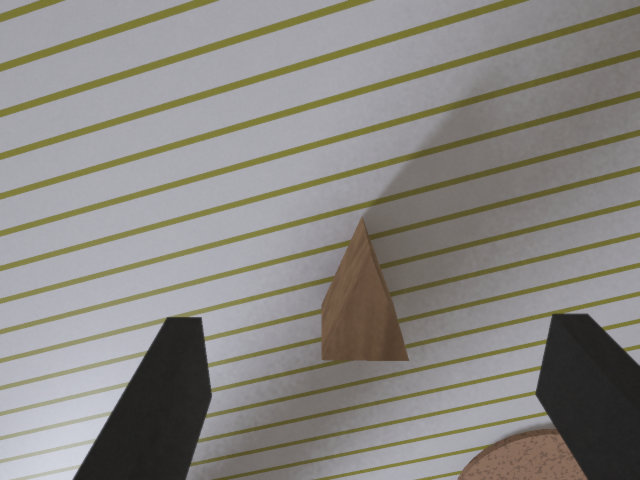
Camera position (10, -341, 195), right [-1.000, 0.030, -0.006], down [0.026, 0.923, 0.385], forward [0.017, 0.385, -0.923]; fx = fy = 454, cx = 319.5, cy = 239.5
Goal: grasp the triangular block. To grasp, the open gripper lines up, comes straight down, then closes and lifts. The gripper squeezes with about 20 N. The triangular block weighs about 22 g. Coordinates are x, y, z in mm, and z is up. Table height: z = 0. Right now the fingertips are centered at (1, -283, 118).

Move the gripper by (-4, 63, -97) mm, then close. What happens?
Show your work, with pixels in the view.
Open fingertips: (282, 338) and (433, 336)
Their height above the table: 20 mm
Way in: clear.
The fingers overlap it by 24 mm from their tips.
Width at the pads: 35 mm
Once gripped, the pads press on it head-on.
Weight: about 22 g
Center of mass: (362, 299), 15 mm horizontally from the middle of where it's gripped
The pads can hold that.
Answer: It's held firmly, and lifts cleanly.
